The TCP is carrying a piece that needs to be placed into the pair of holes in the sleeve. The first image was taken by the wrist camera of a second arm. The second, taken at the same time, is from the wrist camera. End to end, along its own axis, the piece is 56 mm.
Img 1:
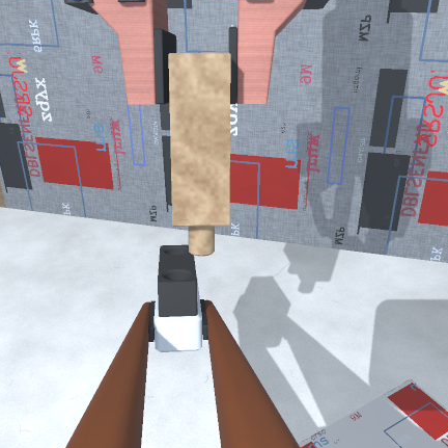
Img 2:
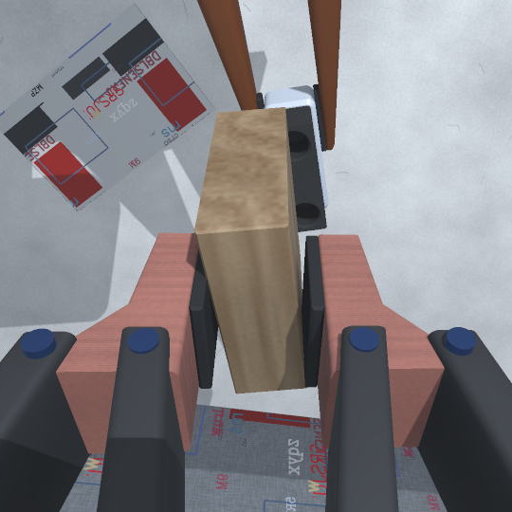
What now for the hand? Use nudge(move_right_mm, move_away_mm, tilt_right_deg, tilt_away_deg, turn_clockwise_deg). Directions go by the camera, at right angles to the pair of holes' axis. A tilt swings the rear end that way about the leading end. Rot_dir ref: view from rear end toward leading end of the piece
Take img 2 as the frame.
nudge(10.1, 12.3, 0, 0, -4)
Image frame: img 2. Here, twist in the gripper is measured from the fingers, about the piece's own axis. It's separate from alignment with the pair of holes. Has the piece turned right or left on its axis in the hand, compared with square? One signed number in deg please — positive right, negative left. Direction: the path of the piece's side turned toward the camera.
-7
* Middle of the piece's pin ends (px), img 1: [202, 239]
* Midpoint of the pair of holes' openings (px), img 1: [176, 261]
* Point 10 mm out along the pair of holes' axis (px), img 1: [176, 234]
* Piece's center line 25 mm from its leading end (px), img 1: [201, 161]
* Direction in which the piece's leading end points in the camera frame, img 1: [0.01, 0.97, 0.26]
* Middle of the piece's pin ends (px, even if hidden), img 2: [263, 168]
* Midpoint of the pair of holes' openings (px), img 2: [299, 182]
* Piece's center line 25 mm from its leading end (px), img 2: [261, 224]
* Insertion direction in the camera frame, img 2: [-0.05, -0.64, 0.76]
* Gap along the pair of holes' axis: 12 mm
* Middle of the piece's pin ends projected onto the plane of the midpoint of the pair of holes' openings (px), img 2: [264, 146]
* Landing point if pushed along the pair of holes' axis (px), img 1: [202, 275]
